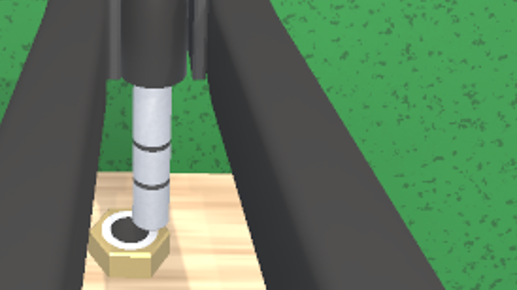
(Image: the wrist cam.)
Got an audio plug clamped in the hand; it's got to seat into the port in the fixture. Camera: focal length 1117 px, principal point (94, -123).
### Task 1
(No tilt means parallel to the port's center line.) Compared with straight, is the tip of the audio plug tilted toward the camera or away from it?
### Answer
The tip is tilted 3° toward the camera.

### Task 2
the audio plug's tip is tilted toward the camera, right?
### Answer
yes

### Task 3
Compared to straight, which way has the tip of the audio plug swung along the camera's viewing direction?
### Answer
Toward the camera

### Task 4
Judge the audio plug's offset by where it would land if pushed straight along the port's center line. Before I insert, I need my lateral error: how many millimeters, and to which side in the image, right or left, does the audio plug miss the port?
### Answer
3.6 mm, right

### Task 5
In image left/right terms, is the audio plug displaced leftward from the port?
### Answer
No

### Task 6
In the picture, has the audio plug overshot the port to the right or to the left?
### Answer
It has overshot to the right.
